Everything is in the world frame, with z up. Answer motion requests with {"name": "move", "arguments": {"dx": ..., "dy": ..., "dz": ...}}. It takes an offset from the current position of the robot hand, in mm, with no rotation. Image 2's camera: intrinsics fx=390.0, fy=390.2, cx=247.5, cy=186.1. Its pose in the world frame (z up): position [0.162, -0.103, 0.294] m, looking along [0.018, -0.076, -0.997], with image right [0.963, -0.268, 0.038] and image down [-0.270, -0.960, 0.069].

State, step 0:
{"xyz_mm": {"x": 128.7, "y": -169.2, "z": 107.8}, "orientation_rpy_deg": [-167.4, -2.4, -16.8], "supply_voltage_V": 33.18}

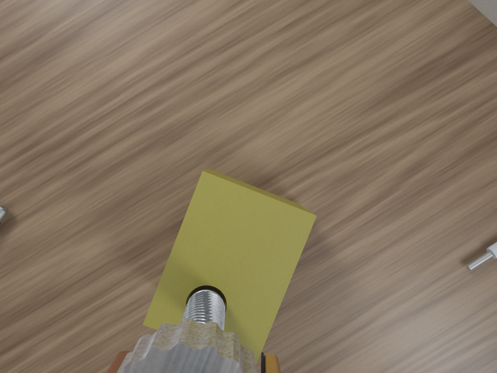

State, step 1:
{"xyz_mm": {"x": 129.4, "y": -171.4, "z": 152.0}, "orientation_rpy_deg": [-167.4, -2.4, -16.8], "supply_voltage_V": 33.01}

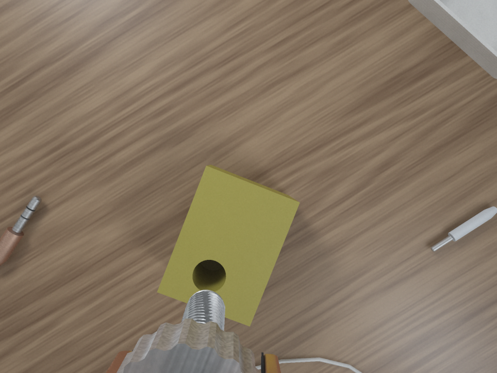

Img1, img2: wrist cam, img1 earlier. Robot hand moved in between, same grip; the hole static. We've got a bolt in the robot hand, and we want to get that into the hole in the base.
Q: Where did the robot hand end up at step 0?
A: {"x": 128.7, "y": -169.2, "z": 107.8}

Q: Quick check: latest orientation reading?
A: [-167.4, -2.4, -16.8]
